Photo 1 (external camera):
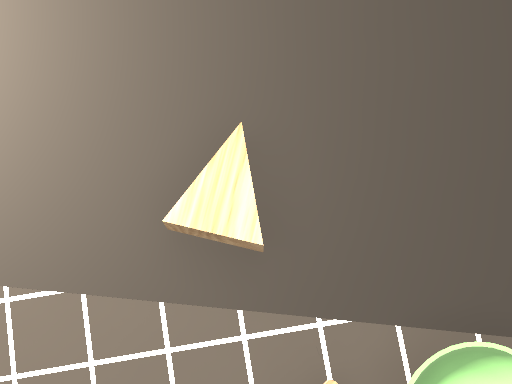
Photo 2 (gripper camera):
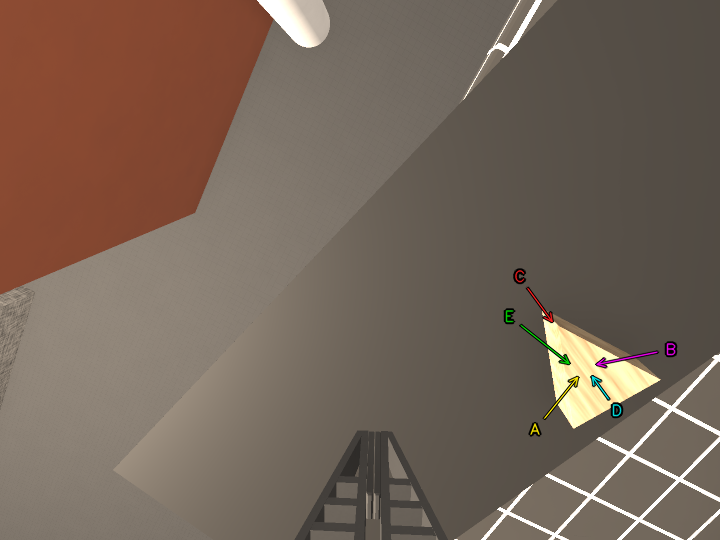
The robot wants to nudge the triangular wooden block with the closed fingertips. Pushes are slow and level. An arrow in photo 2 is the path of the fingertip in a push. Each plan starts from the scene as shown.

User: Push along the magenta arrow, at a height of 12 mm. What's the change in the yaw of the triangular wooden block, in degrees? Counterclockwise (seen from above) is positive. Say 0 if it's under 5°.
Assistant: -23

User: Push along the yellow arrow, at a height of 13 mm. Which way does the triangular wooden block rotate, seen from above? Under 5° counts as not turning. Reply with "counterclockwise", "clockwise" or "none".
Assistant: counterclockwise
